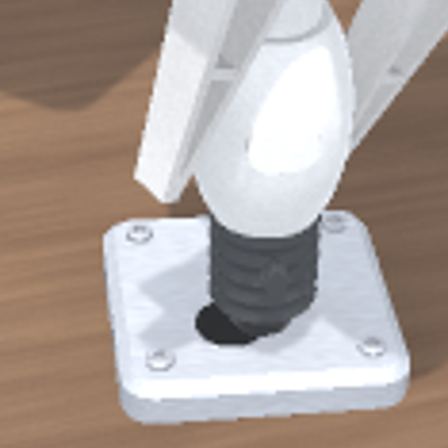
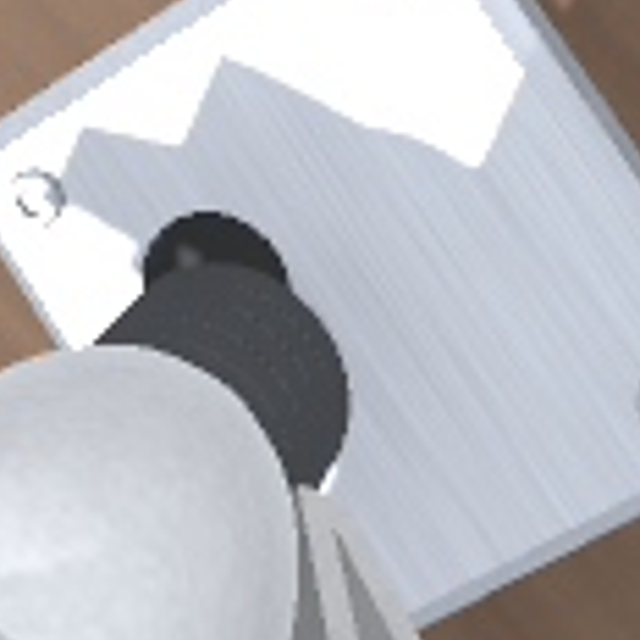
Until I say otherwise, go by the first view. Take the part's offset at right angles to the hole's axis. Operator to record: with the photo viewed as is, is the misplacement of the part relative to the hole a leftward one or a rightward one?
Rightward
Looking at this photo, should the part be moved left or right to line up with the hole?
It should be moved left.
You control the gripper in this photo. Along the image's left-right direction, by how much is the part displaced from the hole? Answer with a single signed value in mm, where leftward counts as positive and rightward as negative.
-4.4 mm
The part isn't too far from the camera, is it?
Yes, it is.
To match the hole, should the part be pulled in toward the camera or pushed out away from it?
Pulled in
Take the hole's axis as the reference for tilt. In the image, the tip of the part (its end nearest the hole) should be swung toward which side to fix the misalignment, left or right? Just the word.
left
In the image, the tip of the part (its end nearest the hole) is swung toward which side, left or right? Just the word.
right
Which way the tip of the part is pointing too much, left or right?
It points too much to the right.
